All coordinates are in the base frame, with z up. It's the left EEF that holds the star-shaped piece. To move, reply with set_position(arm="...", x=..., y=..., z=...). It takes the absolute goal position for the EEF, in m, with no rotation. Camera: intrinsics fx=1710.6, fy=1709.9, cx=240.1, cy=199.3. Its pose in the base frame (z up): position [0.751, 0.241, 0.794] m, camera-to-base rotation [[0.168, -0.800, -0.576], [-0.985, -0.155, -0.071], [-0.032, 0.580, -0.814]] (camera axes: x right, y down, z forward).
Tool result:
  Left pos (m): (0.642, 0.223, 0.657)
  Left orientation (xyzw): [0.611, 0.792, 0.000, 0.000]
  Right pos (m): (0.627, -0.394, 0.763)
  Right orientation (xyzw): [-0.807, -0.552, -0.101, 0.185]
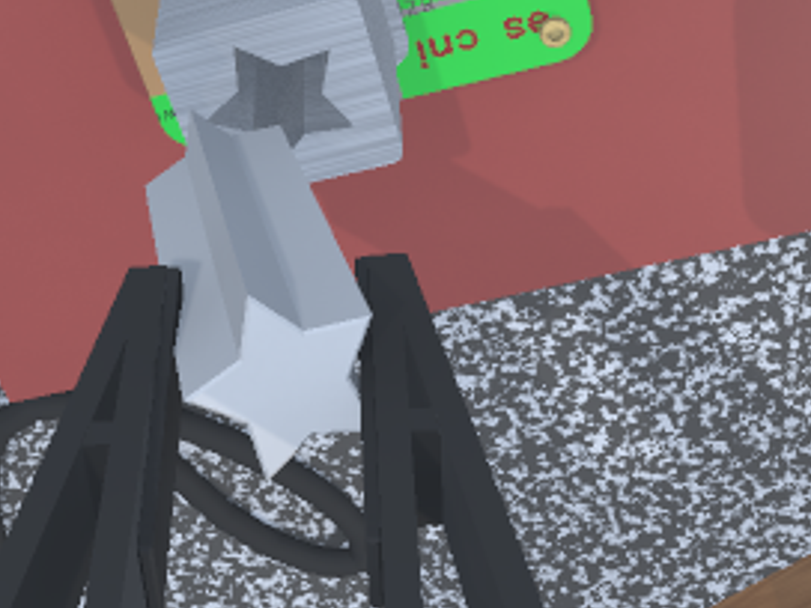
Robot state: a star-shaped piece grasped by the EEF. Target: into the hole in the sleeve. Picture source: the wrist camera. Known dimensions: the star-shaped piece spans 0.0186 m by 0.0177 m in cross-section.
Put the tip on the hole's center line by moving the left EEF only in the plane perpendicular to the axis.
set_position(arm="left", x=0.648, y=0.217, z=0.657)
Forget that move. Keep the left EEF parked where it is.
set_position(arm="left", x=0.642, y=0.223, z=0.657)
